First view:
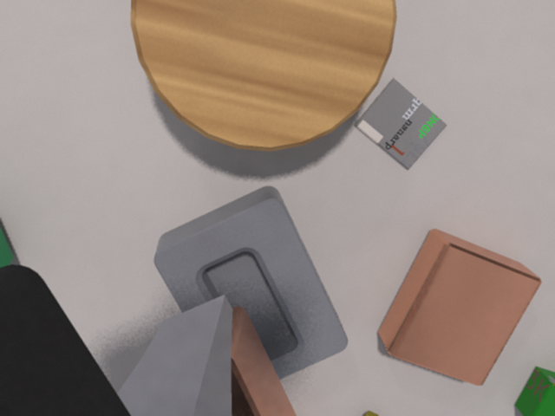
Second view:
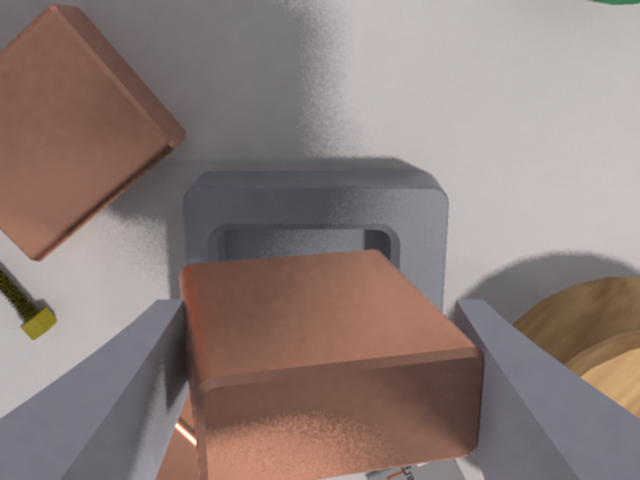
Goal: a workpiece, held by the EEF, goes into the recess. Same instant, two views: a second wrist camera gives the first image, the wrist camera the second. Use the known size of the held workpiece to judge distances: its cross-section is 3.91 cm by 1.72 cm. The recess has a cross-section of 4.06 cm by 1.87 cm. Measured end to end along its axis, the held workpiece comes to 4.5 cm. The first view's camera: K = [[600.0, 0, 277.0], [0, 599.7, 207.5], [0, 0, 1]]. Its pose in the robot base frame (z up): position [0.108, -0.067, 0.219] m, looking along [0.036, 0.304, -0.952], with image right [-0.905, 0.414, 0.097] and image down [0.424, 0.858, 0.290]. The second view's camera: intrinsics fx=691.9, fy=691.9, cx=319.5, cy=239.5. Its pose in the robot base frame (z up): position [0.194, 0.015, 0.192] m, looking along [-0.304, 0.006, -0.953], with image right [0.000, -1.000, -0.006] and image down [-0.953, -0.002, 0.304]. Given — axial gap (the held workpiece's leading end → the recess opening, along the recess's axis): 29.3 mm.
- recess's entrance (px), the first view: x=251, y=313
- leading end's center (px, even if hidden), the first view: x=244, y=376
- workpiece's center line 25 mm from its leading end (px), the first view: x=238, y=412
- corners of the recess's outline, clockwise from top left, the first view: x=198, y=274, x=251, y=249, x=302, y=350, x=252, y=372
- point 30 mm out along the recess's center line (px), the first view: x=257, y=362
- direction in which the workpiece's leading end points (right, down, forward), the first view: [0.01, -0.08, 1.00]
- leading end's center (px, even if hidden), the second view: x=285, y=297
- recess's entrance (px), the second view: x=304, y=270
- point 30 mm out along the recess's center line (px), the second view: x=299, y=324
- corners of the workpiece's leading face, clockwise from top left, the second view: x=183, y=267, x=378, y=252, x=376, y=324, x=188, y=344
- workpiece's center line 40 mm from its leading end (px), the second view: x=340, y=405
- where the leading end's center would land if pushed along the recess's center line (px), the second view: x=291, y=248
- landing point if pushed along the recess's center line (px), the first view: x=240, y=326
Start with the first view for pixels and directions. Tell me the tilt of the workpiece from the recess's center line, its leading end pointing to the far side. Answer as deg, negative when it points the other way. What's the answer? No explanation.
13
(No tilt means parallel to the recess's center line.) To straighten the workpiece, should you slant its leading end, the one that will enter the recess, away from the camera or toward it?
toward
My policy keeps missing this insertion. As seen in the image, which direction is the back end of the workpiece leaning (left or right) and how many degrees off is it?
Left, 5 degrees
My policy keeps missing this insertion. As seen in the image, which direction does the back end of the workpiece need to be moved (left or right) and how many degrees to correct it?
Right, 5 degrees
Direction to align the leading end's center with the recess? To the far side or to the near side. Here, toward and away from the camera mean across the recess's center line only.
near side
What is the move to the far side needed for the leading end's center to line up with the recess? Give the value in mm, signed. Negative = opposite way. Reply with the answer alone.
-4
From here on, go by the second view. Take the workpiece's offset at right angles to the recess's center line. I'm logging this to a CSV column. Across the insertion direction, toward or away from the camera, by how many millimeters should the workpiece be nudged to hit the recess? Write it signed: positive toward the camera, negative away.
-5
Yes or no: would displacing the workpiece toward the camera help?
No
